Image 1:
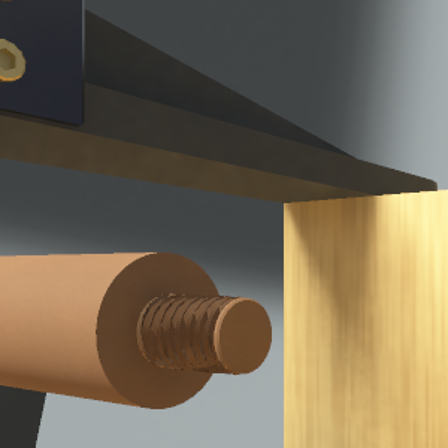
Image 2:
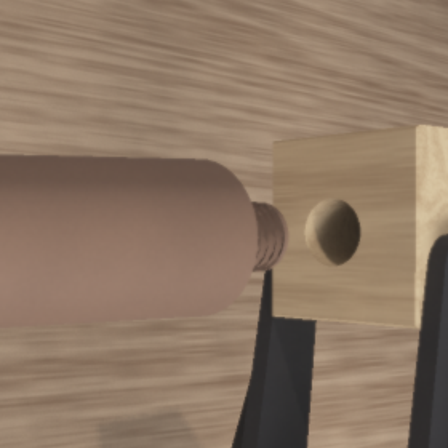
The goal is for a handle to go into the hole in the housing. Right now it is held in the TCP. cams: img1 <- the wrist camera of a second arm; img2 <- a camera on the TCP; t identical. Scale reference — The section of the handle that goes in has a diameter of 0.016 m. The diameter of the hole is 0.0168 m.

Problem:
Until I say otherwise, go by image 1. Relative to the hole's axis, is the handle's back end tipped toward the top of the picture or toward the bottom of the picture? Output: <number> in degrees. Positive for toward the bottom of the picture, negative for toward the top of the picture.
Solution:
-3
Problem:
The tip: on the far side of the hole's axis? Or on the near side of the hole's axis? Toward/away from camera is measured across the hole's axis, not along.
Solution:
near side
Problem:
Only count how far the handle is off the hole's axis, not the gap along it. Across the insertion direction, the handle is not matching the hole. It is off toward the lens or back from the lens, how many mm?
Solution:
Toward the lens, 1.0 mm.
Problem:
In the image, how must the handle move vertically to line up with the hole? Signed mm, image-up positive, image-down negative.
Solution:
-1.9 mm
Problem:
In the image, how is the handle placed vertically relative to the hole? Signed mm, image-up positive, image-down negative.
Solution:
+1.9 mm
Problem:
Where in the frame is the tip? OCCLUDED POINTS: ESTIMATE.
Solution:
(246, 336)
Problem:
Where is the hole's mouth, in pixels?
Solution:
(362, 345)
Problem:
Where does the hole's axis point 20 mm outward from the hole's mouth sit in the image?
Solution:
(279, 345)
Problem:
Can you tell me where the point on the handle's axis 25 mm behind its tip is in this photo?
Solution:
(154, 330)
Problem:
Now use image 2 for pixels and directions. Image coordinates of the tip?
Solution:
(262, 236)
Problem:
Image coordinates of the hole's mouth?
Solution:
(332, 232)
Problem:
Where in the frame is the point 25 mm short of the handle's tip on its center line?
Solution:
(185, 237)
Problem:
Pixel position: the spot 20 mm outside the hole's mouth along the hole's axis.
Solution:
(277, 232)
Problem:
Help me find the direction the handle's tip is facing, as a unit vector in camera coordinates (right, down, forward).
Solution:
[0.76, -0.03, 0.65]
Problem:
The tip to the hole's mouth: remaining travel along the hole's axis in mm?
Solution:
27.4 mm
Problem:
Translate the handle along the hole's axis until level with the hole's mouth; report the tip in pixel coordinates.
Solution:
(338, 236)
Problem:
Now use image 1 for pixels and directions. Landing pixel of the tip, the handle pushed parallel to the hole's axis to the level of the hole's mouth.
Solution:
(359, 336)
